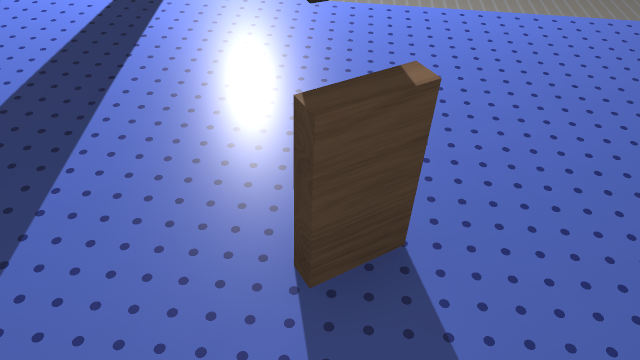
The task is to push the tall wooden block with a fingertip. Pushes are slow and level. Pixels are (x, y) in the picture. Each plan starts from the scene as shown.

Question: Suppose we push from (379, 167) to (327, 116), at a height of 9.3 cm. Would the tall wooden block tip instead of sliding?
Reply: Yes

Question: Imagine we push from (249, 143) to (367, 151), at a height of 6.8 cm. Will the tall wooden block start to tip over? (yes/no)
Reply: yes
